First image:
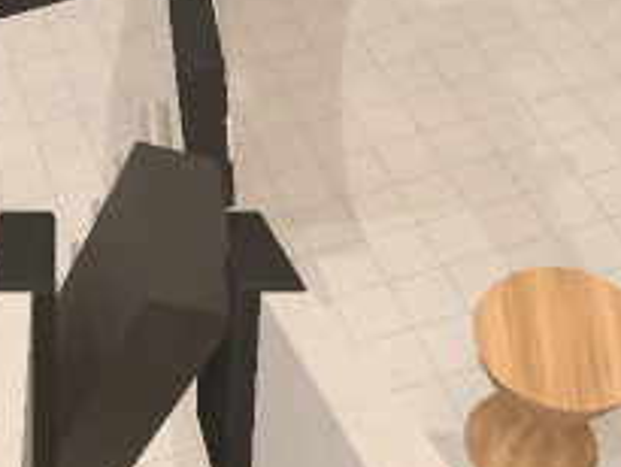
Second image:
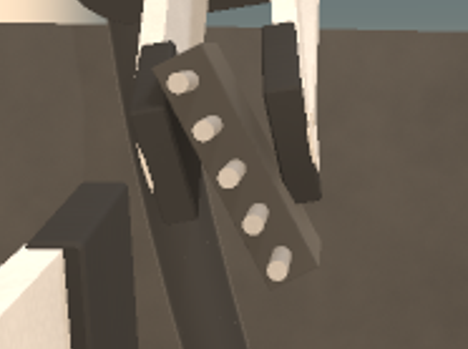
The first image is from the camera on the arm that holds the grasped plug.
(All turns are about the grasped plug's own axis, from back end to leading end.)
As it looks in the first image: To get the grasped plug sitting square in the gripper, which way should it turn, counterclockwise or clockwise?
Counterclockwise
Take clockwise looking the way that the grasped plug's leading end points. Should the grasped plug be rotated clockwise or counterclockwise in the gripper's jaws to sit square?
Counterclockwise
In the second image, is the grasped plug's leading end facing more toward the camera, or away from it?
Toward
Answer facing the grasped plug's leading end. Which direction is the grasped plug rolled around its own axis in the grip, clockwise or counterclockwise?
Counterclockwise
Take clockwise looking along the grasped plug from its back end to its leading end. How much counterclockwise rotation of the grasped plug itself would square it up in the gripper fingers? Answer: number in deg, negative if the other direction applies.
18
